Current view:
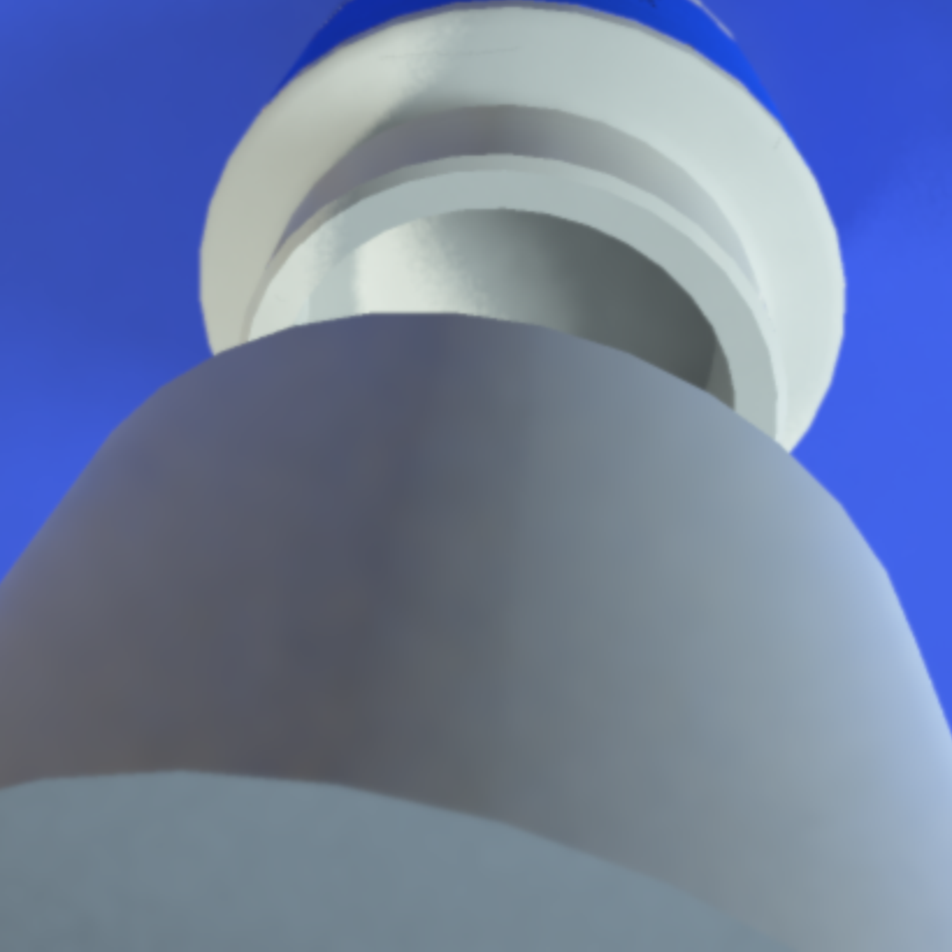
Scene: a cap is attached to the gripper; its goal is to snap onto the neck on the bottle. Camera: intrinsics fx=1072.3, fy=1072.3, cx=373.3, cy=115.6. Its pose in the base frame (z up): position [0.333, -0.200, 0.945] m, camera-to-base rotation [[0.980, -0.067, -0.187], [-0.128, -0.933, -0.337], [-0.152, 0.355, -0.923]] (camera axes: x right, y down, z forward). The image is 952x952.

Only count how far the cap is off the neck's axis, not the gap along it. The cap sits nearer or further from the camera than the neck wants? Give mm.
Nearer, 1 mm.

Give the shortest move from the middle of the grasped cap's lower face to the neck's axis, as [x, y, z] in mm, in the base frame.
[1.6, -1.1, 0.0]

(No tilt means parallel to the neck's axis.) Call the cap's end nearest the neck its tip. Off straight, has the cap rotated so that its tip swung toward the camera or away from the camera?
Away from the camera

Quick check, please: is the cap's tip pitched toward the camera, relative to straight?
No

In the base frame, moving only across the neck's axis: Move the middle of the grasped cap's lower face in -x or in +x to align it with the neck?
+x

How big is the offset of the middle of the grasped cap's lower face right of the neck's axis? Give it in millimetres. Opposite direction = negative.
-2

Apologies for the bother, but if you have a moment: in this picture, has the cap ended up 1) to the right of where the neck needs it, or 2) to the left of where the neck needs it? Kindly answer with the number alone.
2

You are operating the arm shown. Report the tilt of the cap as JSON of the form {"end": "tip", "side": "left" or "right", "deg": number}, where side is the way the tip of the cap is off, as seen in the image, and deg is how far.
{"end": "tip", "side": "right", "deg": 2}

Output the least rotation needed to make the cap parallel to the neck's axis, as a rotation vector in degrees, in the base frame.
[4, 2, 0]

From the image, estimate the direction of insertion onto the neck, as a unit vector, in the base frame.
[0.00, 0.00, -1.00]

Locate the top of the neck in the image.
(500, 412)

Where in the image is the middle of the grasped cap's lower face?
(452, 705)

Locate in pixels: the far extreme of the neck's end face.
(482, 613)

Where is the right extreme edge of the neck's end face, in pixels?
(773, 444)

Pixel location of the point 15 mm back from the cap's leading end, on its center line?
(416, 946)

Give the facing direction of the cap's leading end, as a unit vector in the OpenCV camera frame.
[0.19, -0.29, 0.94]

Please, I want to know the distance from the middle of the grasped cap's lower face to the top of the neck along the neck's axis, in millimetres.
32 mm

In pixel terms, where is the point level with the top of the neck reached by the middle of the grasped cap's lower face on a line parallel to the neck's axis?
(481, 402)

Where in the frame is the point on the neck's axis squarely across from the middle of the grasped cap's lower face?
(478, 718)

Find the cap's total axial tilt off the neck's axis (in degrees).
4°
